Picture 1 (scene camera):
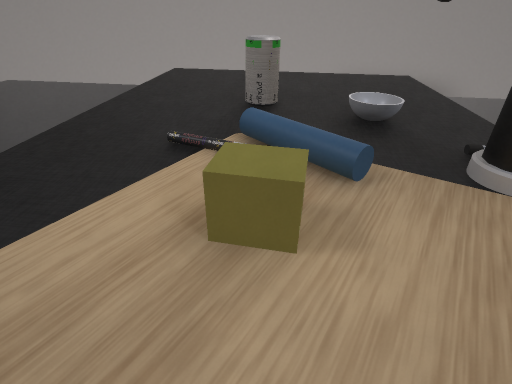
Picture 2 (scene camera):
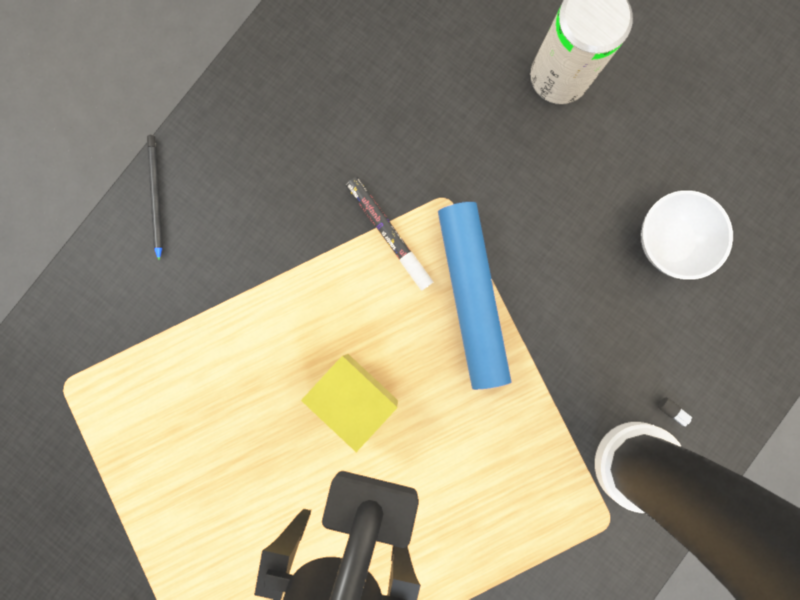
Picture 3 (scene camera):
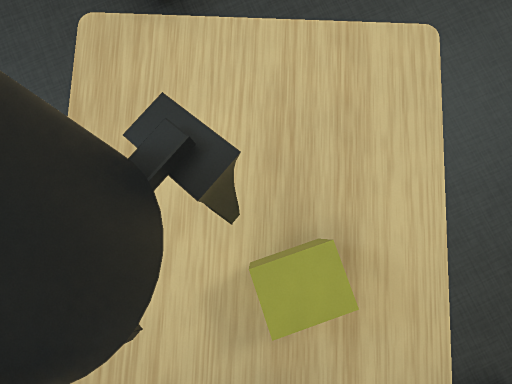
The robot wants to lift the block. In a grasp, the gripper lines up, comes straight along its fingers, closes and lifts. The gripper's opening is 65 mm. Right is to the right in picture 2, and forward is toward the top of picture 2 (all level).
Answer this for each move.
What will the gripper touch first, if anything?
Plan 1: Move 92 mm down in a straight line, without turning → Nothing
